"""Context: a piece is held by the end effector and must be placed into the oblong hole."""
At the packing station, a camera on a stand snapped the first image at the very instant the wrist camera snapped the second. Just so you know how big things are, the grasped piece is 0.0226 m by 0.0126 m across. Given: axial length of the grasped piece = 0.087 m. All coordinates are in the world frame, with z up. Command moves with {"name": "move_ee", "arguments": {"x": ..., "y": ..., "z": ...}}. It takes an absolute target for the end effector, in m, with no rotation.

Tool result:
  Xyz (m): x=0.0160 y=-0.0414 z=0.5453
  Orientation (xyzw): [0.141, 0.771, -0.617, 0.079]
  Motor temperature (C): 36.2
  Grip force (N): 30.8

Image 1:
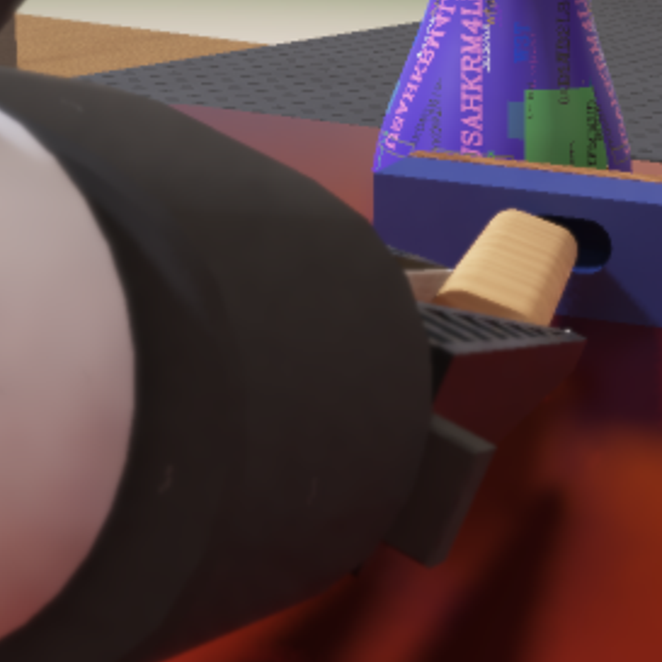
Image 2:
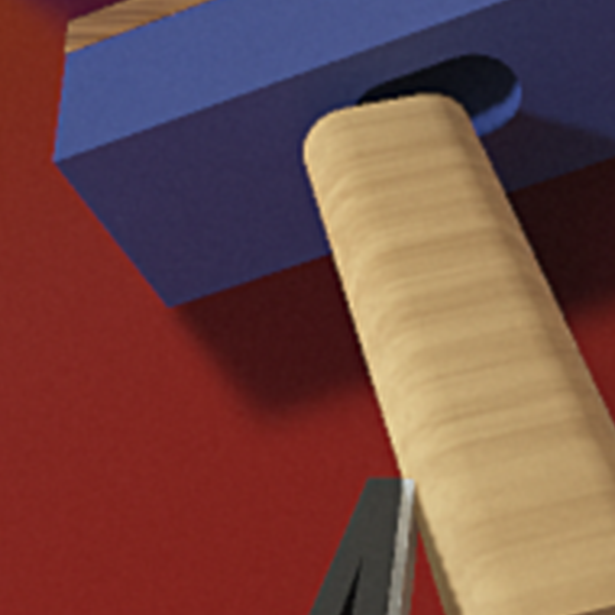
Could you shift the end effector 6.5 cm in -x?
{"name": "move_ee", "arguments": {"x": -0.0490, "y": -0.0414, "z": 0.5453}}
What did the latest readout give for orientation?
[0.141, 0.771, -0.617, 0.079]
